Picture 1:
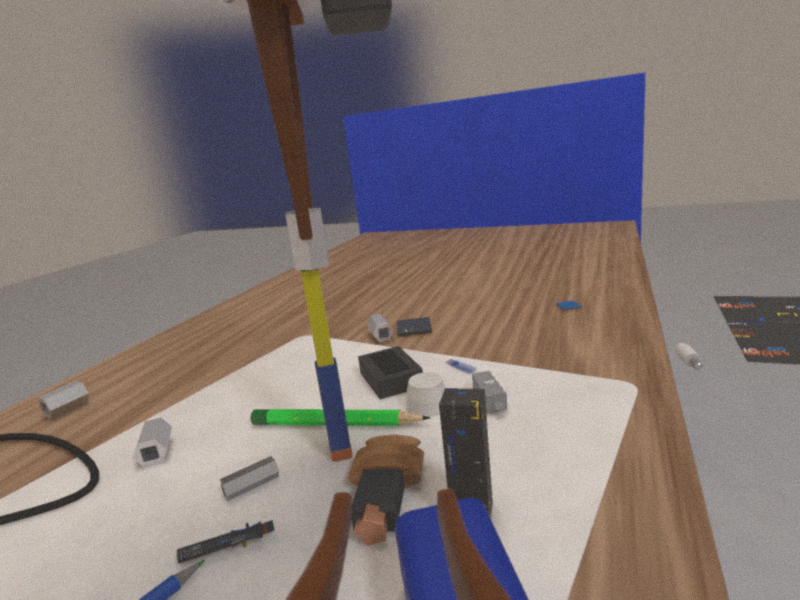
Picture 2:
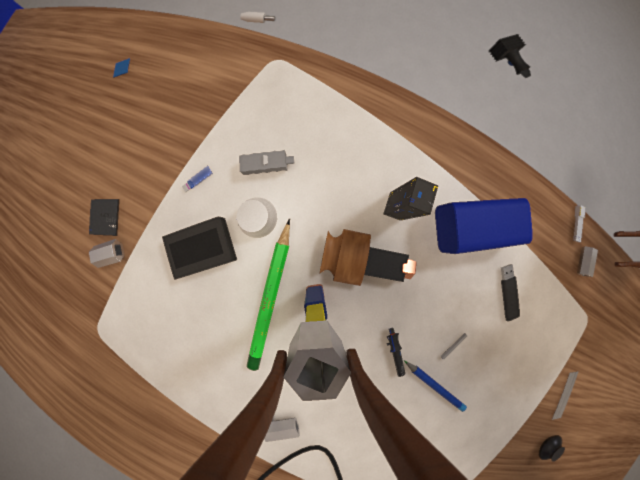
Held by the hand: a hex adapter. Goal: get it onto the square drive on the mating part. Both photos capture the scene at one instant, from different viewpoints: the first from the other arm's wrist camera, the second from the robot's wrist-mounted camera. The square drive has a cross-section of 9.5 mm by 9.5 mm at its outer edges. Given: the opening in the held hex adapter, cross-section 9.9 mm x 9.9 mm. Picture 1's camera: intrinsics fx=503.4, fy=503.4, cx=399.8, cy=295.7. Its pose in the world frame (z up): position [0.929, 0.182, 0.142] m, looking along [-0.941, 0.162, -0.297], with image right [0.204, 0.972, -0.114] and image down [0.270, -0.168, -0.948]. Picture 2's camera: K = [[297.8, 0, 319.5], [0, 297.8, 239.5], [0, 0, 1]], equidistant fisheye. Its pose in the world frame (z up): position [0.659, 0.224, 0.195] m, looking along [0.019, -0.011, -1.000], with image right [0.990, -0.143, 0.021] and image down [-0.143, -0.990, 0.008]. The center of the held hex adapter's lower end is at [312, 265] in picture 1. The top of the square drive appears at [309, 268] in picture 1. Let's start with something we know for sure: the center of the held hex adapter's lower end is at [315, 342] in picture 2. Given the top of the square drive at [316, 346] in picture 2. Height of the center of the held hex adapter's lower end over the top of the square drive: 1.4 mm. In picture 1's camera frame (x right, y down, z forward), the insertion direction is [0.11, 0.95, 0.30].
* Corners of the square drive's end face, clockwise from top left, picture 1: [300, 268], [317, 265], [318, 269], [300, 272]

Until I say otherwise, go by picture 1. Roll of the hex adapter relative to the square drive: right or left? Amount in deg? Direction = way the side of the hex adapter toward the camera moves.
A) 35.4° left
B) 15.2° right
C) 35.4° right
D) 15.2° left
A

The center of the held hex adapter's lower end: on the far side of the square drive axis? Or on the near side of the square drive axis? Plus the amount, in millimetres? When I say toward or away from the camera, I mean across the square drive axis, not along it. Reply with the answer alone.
Far side, 0.2 mm
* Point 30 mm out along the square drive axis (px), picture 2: [317, 379]
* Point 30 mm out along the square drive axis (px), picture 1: [299, 214]
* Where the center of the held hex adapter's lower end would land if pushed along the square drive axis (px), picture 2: [315, 341]
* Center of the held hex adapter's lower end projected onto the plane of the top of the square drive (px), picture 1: [313, 268]
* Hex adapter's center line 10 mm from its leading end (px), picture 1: [309, 247]
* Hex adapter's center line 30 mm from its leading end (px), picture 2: [317, 375]

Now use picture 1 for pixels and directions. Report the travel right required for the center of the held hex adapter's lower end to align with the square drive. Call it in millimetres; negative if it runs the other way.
-2.2

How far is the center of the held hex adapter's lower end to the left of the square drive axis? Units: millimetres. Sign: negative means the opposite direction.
-2.2

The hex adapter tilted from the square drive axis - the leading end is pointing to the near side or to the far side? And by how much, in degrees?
Far side, 0.6°

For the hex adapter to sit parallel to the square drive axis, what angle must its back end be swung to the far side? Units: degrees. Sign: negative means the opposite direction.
0.6
